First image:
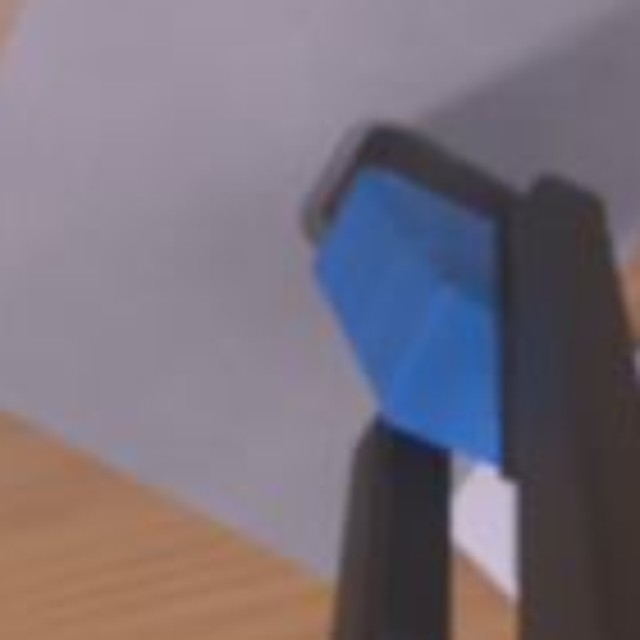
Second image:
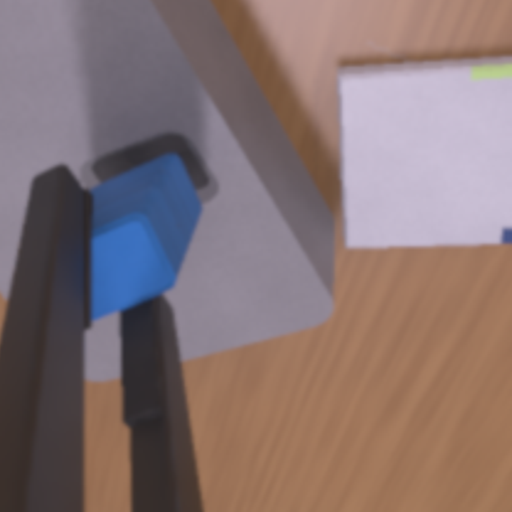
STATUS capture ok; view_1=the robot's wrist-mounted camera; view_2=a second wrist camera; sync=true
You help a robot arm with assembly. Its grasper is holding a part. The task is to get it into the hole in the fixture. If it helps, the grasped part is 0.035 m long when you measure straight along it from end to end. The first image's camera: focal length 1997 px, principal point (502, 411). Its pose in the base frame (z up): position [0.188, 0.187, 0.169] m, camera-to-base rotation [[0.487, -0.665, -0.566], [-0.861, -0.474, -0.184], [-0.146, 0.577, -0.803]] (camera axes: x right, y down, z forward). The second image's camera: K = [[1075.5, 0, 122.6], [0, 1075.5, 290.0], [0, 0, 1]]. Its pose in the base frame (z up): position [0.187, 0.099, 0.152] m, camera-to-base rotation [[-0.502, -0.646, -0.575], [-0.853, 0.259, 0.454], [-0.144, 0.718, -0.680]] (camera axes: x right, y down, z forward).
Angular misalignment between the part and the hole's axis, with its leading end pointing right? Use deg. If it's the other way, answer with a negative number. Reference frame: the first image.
-15.5
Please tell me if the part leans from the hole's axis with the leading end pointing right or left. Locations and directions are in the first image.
Left
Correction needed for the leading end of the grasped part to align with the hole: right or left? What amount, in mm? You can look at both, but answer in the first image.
Right, 0.1 mm
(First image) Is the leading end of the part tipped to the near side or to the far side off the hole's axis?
Far side
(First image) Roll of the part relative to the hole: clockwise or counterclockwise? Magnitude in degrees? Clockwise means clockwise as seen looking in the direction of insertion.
0.0 deg
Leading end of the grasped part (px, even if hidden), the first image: (415, 255)
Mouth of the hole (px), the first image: (426, 226)
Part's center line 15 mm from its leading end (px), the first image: (451, 307)
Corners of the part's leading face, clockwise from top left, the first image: (367, 170), (513, 241), (462, 336), (316, 269)
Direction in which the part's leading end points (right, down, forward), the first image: [-0.23, -0.34, 0.91]
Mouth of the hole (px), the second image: (148, 181)
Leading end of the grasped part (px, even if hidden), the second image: (146, 200)
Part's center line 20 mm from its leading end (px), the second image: (125, 237)
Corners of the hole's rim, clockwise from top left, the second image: (84, 170), (177, 136), (213, 191), (122, 222)
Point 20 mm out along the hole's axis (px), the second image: (131, 270)
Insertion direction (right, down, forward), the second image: [0.14, -0.72, 0.68]
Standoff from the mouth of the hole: 4.3 mm
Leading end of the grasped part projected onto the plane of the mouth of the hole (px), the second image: (149, 182)
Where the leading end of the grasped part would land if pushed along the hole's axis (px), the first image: (424, 229)
